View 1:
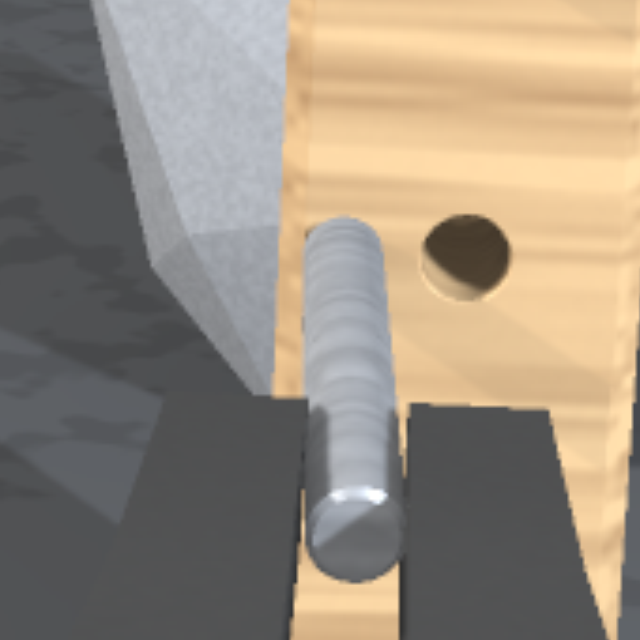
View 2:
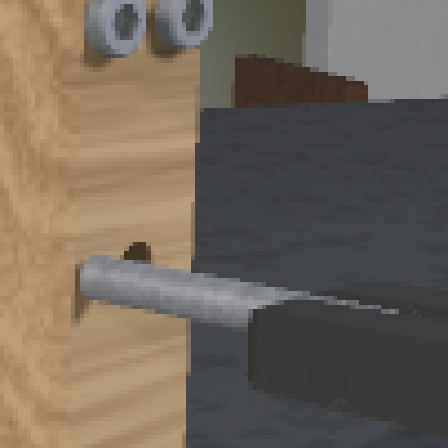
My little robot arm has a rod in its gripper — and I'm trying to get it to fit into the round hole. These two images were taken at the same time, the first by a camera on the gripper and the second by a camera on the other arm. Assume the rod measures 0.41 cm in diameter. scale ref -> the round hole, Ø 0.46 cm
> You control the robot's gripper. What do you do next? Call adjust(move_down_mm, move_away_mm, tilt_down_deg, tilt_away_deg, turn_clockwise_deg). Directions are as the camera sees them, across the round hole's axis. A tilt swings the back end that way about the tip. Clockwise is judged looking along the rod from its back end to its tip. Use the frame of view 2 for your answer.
adjust(-1.6, 6.1, 0, -3, 0)
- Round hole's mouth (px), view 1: (465, 259)
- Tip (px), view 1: (342, 252)
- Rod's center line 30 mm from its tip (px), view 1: (355, 506)
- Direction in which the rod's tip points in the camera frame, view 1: [-0.10, -0.22, 0.97]
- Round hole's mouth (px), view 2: (136, 267)
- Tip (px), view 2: (91, 276)
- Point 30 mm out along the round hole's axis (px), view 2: (396, 315)
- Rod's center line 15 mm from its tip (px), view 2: (223, 302)
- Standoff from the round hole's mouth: 0 mm
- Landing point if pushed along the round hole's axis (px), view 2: (89, 276)
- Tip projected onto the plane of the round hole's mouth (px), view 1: (343, 251)
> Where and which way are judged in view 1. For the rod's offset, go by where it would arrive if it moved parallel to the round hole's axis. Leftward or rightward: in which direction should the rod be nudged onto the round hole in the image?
Rightward
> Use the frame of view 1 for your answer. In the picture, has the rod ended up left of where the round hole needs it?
Yes
